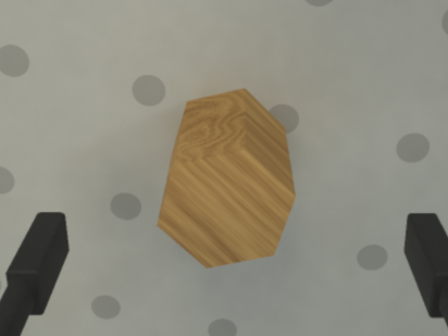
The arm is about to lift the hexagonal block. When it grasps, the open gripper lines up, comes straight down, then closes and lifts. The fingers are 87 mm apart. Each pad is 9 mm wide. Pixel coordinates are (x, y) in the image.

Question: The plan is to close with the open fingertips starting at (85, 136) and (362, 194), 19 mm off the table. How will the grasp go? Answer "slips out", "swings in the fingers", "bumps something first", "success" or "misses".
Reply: success
